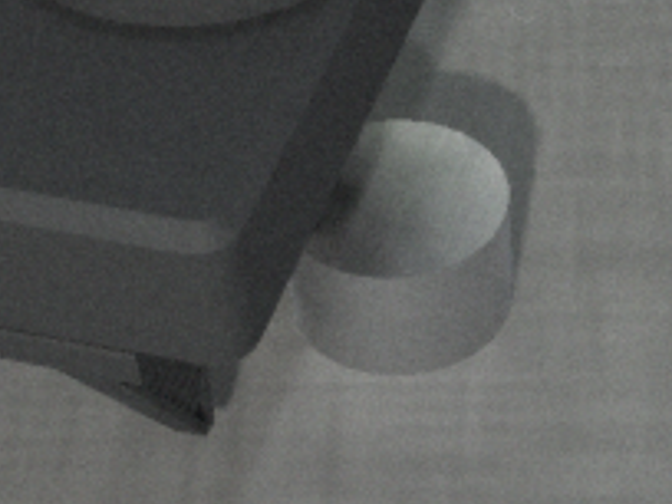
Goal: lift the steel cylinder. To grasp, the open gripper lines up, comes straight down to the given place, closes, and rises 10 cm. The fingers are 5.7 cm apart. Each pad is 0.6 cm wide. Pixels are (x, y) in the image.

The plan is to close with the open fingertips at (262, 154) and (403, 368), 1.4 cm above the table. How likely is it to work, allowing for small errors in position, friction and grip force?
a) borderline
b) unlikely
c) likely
a
